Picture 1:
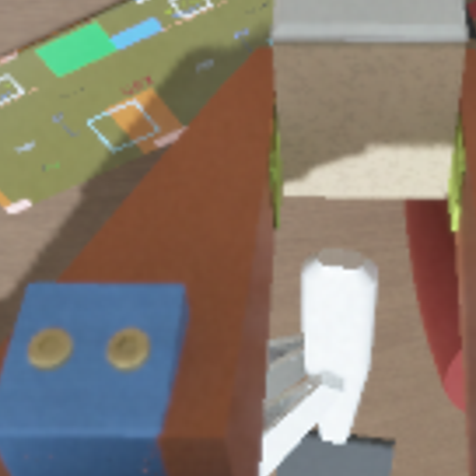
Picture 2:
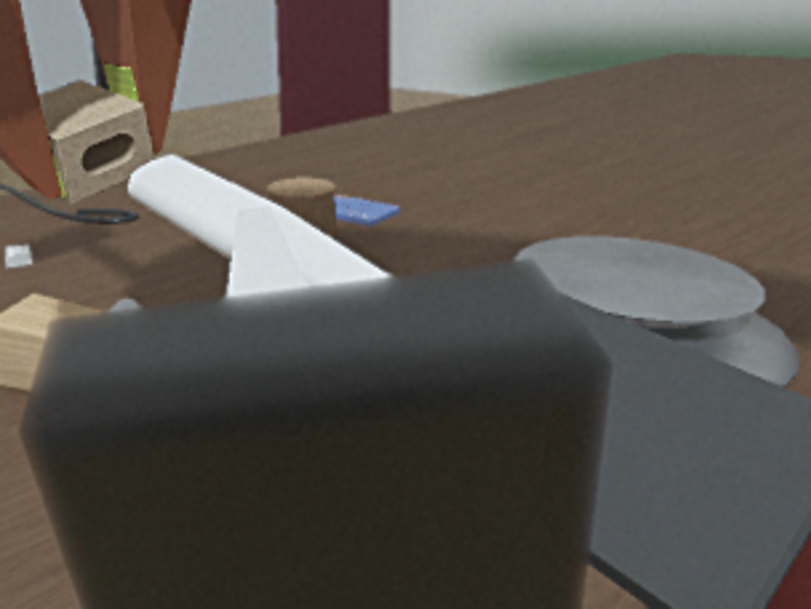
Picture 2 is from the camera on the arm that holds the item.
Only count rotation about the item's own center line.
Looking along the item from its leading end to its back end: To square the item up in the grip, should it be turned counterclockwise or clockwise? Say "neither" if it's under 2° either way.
counterclockwise
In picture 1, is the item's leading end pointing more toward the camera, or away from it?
toward
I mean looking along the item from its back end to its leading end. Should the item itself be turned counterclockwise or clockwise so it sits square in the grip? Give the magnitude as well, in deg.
7° clockwise
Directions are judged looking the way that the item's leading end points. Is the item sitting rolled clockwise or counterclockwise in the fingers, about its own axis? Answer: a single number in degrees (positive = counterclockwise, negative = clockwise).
7
